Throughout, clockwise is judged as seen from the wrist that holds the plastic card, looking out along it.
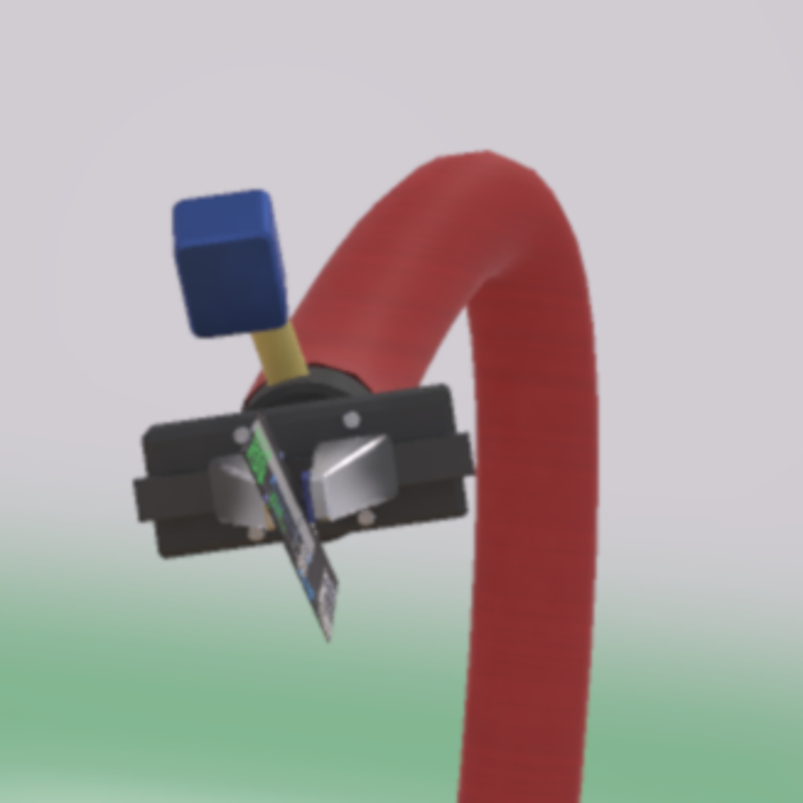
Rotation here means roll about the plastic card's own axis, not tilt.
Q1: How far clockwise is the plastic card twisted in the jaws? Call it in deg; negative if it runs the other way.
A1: 16

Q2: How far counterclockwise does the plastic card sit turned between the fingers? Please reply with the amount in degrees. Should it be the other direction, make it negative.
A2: -16
